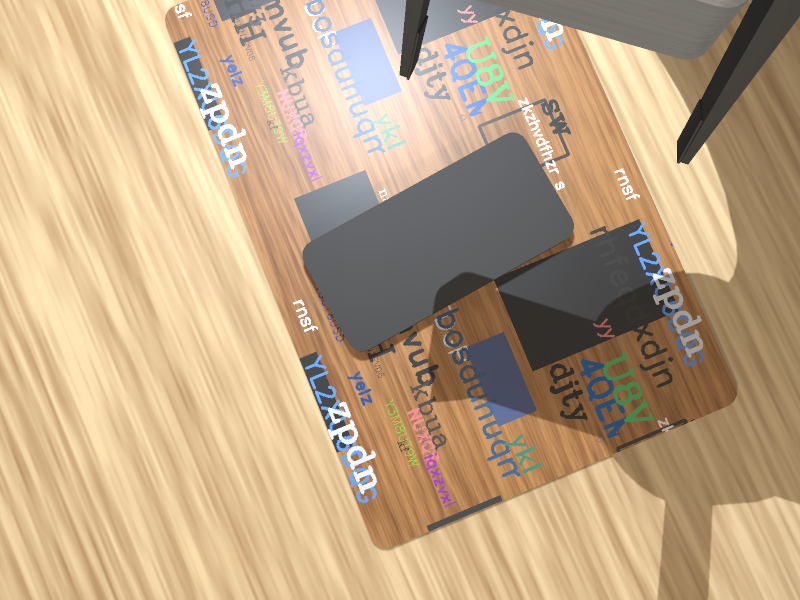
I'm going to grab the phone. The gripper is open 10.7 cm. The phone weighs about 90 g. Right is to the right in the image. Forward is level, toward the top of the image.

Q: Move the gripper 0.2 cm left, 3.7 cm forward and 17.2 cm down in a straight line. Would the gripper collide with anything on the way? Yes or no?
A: No
